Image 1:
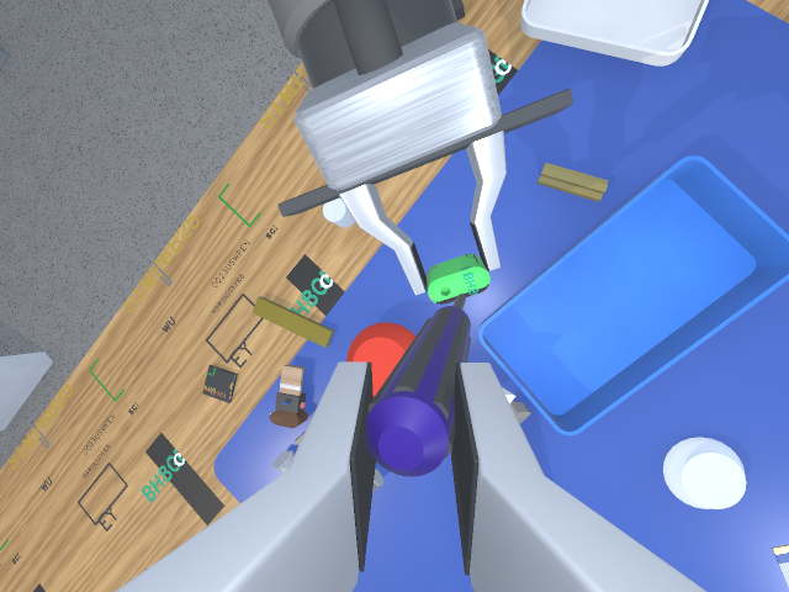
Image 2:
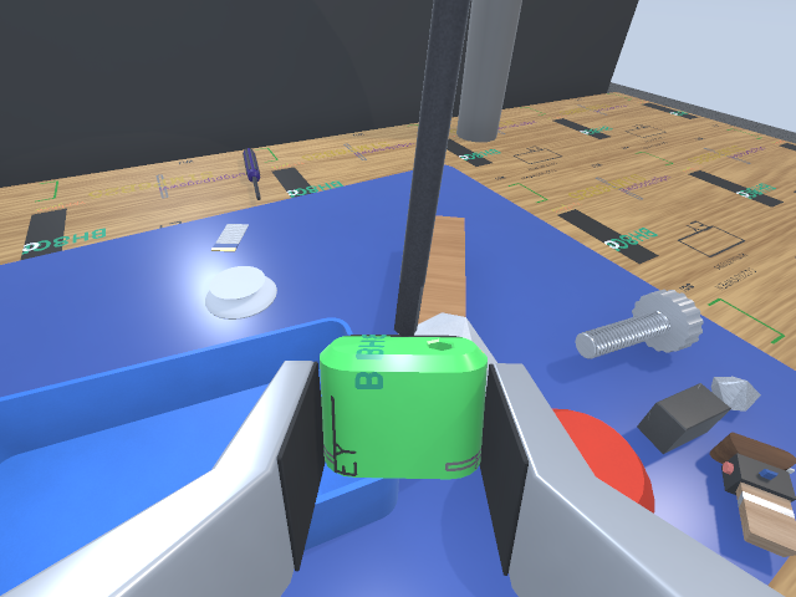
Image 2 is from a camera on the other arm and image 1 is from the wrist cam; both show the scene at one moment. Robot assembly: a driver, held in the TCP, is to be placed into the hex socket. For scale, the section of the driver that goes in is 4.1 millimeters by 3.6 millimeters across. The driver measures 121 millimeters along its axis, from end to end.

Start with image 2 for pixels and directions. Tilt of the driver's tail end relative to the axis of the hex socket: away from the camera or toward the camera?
Toward
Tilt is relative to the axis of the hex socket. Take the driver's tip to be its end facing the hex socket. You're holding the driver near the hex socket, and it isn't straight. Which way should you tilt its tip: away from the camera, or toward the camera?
toward
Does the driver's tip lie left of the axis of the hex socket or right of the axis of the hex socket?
Left
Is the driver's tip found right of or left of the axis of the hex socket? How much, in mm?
Left, 6.0 mm
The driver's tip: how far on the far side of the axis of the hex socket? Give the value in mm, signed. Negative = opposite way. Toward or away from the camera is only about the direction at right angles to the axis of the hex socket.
4.3
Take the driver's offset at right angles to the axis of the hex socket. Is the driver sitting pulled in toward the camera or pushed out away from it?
Pushed out away from the camera, 4.3 mm.
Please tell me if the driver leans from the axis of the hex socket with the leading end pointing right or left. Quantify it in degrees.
Left, 7 deg
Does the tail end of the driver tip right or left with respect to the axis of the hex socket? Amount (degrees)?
Right, 7 deg
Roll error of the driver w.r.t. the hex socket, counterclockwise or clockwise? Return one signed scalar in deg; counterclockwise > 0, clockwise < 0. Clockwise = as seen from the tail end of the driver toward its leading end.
-19
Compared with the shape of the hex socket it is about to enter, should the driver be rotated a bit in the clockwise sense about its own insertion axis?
No
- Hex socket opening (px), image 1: (445, 292)
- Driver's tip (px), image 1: (461, 297)
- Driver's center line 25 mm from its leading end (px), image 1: (457, 309)
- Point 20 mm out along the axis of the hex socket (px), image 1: (449, 312)
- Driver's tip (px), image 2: (405, 330)
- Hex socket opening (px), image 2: (440, 344)
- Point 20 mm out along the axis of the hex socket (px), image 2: (445, 220)
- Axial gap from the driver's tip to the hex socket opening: 0.6 mm
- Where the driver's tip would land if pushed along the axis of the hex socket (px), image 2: (405, 334)
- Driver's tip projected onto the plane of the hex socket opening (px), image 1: (461, 297)
